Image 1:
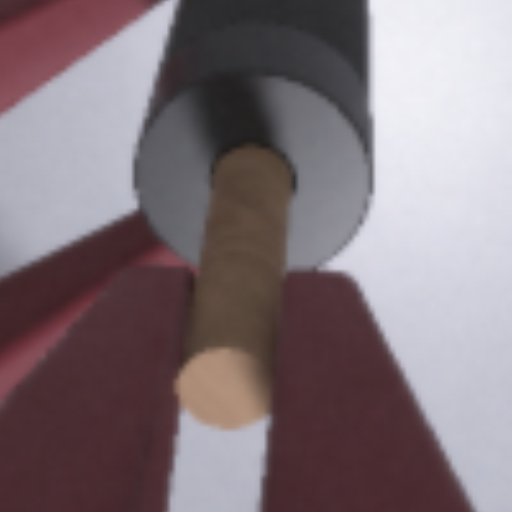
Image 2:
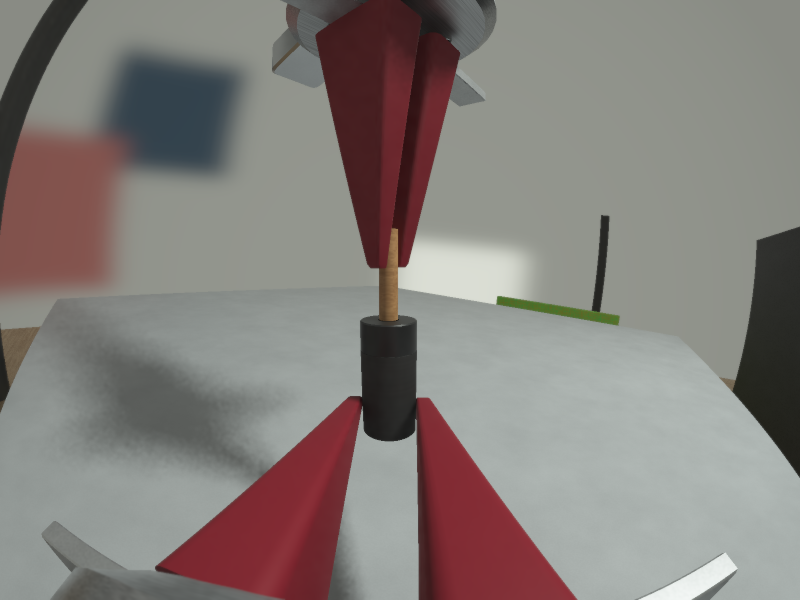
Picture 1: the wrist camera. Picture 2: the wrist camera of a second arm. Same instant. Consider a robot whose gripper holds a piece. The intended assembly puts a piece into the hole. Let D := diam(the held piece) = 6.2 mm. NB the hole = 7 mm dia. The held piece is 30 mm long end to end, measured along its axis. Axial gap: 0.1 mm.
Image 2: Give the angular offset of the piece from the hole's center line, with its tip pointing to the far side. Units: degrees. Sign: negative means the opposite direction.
0

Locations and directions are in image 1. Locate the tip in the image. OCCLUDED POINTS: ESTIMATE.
(252, 181)

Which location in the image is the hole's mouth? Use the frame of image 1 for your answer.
(252, 180)

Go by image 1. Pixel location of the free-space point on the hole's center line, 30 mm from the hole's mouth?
(226, 391)

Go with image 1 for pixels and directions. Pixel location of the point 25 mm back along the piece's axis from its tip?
(231, 350)

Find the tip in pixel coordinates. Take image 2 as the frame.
(388, 319)

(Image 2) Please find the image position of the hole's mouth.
(388, 319)

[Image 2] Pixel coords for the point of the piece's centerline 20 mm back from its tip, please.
(388, 258)

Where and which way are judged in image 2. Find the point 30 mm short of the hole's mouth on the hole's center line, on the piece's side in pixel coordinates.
(388, 228)

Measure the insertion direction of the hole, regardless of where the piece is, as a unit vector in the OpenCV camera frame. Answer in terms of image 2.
[0.00, 0.99, 0.12]

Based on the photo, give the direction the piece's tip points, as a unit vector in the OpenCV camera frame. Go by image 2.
[0.00, 0.99, 0.12]

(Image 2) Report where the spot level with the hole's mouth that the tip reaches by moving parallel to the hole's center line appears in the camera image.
(388, 319)

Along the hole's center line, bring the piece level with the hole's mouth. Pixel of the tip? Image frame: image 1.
(252, 180)
